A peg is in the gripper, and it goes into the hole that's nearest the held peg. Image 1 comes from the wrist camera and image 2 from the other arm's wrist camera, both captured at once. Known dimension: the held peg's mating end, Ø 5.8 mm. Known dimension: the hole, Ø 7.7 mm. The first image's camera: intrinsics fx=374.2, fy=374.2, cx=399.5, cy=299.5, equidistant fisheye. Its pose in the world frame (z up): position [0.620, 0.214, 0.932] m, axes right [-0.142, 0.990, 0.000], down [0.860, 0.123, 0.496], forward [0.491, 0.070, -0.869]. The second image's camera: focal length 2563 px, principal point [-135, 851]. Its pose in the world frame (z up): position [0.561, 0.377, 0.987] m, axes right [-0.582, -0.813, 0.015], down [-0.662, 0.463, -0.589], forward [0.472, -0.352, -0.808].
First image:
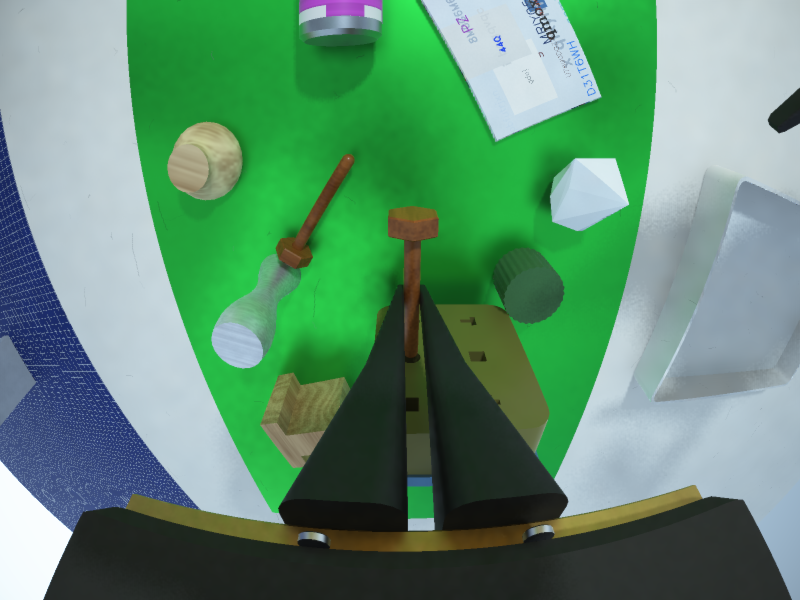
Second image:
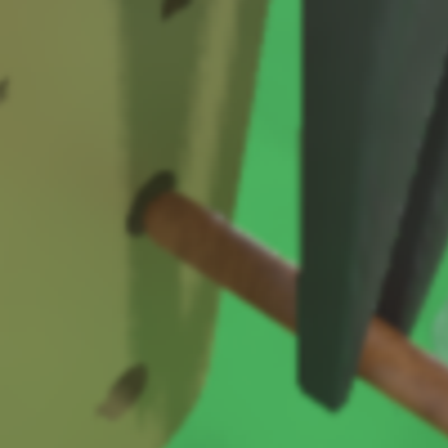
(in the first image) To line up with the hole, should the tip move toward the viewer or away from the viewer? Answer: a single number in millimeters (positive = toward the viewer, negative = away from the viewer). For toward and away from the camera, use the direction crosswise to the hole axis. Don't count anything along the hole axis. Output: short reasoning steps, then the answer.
The first image: tip at [410, 356], hole at [410, 357]
The second image: tip at [152, 206], hole at [150, 203]
Let g be the gap along the axis, d the offset away from the first image's camera, and s the offset to the right in the first image
s ≈ -0.1 mm
In the first image it looks 0.3 mm out along the axis: 0.78 g + 0.62 d = 0.3
In the second image it looks 0.2 mm across the axis (down is positive): 0.72 d + 0.69 s = 0.2
Solving: g = 0.1 mm, d = 0.4 mm
Final answer: +0.4
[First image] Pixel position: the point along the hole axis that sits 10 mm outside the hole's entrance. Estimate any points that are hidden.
[411, 336]
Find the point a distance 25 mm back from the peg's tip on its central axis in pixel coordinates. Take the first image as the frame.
[411, 301]
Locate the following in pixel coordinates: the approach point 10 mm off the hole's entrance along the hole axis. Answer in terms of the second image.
[224, 252]
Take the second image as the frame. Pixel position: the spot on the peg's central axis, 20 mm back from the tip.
[301, 305]
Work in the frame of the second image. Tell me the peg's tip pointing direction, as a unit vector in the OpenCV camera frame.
[-0.69, -0.59, 0.42]
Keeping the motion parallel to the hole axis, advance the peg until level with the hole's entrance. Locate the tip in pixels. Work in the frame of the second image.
[151, 206]
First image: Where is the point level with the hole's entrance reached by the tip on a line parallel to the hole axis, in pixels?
[410, 356]
